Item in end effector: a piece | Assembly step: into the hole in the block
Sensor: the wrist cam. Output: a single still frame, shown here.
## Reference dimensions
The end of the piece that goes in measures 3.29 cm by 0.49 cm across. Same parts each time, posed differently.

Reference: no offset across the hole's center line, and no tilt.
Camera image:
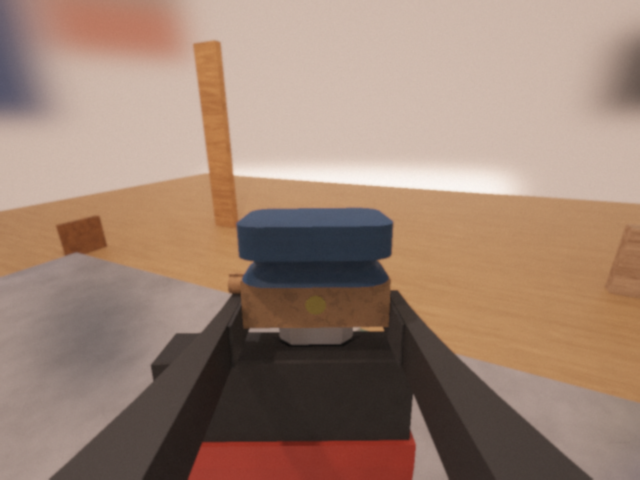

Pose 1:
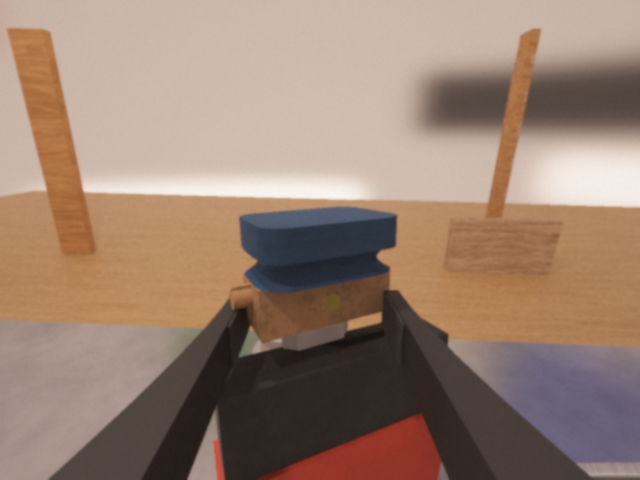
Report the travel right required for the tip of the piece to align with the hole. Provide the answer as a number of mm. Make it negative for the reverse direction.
18.8
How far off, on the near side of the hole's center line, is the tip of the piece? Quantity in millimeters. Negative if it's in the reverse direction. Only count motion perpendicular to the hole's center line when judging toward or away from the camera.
8.9
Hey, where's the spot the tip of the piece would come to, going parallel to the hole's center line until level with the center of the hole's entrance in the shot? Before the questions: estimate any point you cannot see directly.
[319, 347]

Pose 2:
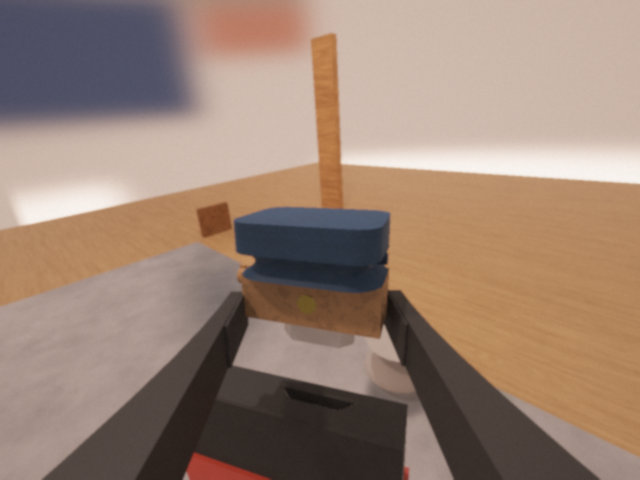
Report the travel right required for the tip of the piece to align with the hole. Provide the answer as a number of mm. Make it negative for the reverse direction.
-1.4
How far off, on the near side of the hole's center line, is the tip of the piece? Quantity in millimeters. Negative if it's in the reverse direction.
-3.7
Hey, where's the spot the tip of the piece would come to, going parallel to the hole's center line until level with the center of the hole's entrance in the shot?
[318, 391]

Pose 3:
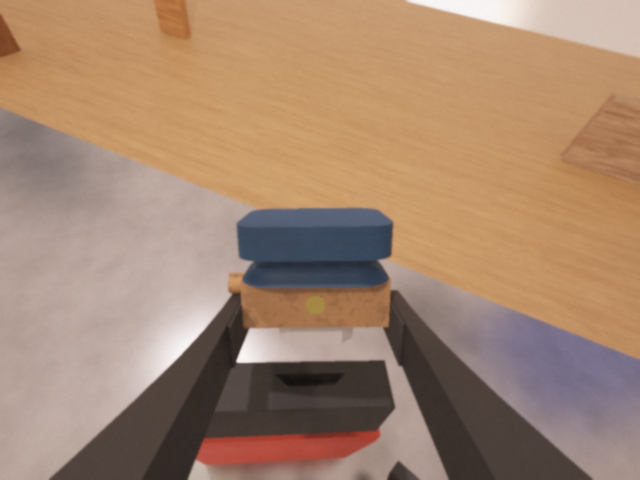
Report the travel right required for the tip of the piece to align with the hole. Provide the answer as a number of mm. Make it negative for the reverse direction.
1.6
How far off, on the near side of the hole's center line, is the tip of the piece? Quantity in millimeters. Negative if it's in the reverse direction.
-5.5
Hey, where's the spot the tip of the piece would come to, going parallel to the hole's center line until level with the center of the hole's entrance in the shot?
[310, 367]

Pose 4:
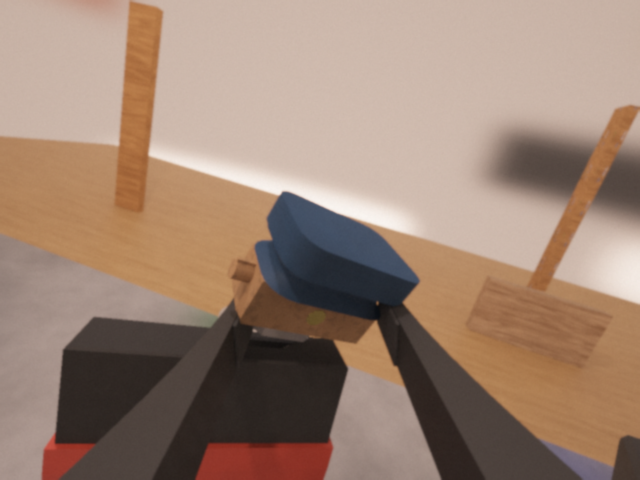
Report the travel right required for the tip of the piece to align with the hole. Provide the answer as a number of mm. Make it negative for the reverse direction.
-10.6
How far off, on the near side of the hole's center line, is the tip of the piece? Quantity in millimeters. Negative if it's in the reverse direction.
-2.5
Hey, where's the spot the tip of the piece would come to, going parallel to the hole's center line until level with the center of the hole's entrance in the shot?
[279, 343]

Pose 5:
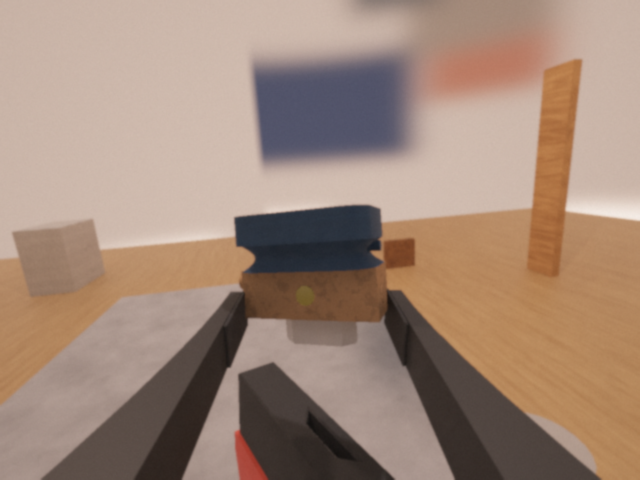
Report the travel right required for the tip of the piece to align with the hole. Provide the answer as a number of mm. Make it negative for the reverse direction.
3.9
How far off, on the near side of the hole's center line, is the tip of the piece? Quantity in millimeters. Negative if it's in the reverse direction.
-3.5
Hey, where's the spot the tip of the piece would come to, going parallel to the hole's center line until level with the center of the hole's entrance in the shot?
[317, 428]

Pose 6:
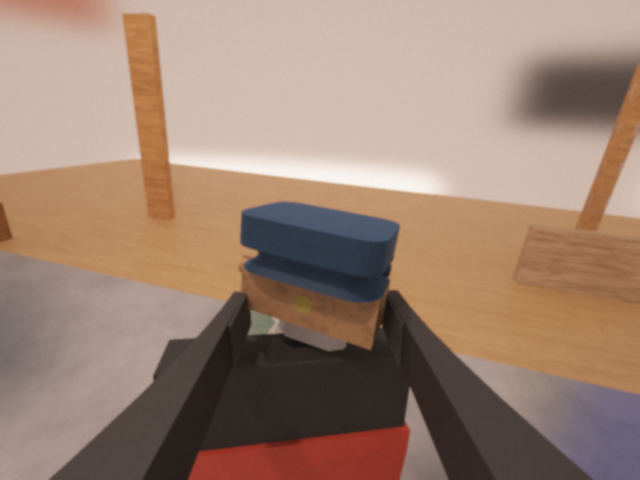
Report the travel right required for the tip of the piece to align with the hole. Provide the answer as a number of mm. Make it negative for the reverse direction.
5.0
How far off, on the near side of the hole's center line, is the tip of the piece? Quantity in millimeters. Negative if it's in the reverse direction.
3.1
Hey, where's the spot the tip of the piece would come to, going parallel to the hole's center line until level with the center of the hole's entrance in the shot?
[308, 344]

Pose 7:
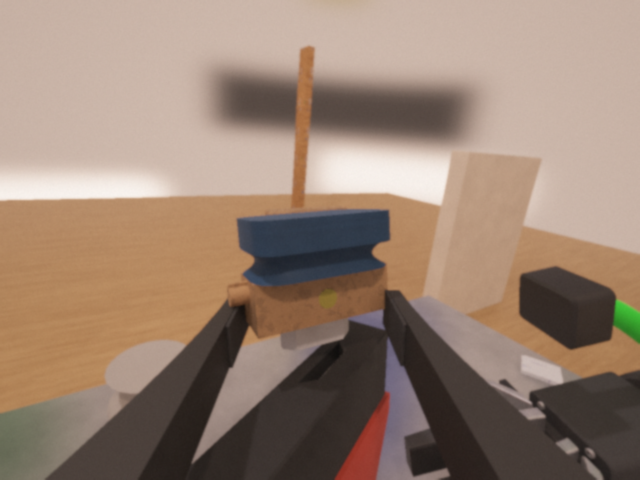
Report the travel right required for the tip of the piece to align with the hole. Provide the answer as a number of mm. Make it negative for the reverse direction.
3.1
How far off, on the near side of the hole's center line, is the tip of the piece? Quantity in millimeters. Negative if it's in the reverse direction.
-0.2
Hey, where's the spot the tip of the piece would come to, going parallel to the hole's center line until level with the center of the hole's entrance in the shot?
[319, 360]
